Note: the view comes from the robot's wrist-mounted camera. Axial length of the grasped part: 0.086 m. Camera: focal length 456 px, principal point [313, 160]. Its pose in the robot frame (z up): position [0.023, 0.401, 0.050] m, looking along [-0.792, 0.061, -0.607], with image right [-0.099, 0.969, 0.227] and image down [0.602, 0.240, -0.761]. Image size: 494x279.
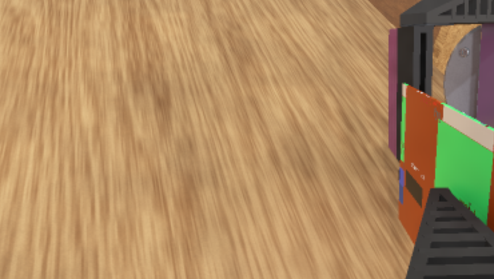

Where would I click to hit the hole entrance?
[421, 106]
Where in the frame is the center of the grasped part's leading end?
[401, 153]
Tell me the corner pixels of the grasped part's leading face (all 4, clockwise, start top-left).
[402, 87], [404, 87], [400, 214], [398, 214]
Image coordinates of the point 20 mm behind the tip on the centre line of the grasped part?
[416, 169]
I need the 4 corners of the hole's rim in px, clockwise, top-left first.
[420, 33], [426, 33], [423, 173], [417, 173]
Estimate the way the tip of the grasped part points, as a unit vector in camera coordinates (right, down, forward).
[-0.07, -0.29, 0.95]
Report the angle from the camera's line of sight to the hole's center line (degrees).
15
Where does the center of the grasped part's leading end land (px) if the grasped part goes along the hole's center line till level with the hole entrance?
[398, 149]
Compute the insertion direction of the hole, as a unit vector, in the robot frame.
[-0.92, 0.00, -0.39]
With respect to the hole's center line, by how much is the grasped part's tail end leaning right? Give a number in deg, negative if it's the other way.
4
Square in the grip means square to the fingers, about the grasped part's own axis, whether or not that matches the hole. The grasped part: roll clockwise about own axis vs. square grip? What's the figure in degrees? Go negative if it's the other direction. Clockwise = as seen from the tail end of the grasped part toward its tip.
0
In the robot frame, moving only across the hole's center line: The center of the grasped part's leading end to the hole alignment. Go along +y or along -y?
+y
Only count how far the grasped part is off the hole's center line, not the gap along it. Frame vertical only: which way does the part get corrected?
Toward the top
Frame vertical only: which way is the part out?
Toward the bottom
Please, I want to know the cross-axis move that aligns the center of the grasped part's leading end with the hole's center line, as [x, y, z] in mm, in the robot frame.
[-7.4, 3.9, 17.4]
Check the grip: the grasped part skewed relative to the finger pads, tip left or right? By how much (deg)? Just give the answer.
4 degrees left
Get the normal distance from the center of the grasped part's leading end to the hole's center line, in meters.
0.019
